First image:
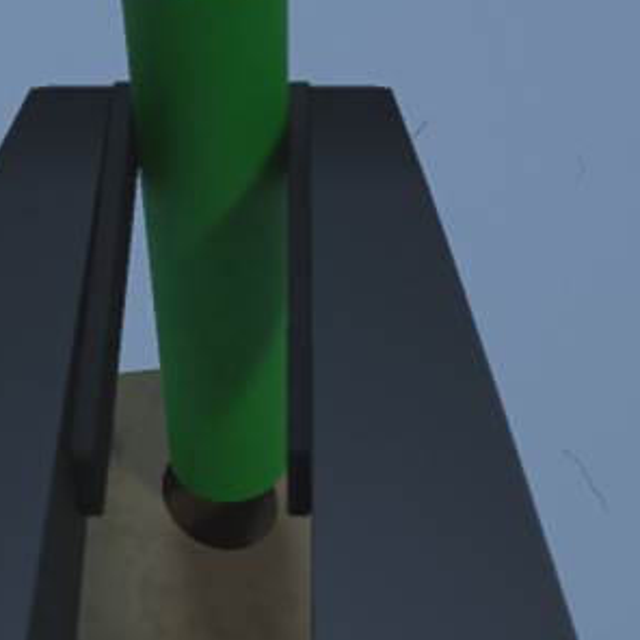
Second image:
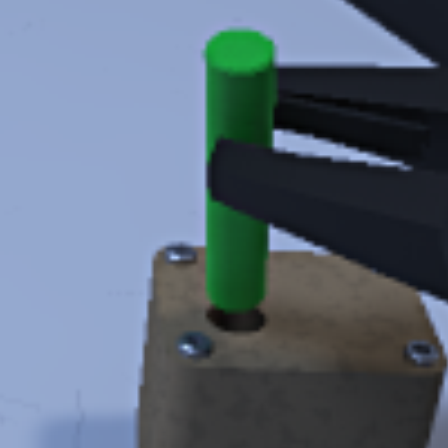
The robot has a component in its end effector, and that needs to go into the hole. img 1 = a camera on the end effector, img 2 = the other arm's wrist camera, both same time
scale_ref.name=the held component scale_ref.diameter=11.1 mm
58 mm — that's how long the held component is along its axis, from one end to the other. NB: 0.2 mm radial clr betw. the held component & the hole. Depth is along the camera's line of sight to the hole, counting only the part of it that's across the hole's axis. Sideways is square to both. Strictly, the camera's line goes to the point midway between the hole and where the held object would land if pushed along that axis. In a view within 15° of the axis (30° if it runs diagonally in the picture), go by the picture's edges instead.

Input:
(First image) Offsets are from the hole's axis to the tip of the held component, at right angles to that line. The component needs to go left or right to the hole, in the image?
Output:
Right
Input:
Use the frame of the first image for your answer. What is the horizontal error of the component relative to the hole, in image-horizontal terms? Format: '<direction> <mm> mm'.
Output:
left 1.2 mm
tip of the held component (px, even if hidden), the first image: (230,453)
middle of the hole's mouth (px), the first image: (220,494)
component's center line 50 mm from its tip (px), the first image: (206,32)
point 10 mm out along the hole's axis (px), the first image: (255,437)
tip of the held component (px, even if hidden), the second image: (236,291)
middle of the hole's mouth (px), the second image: (236,317)
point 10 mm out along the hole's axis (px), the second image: (242,271)
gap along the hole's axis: 6.2 mm
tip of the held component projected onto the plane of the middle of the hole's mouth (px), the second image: (232,319)
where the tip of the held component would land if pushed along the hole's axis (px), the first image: (209,488)
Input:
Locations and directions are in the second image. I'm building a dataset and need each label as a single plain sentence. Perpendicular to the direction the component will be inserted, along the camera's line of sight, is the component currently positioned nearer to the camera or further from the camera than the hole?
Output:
It is positioned nearer to the camera.
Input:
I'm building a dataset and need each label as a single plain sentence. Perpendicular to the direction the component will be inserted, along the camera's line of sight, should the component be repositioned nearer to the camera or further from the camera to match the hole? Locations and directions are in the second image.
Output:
It should be repositioned further from the camera.
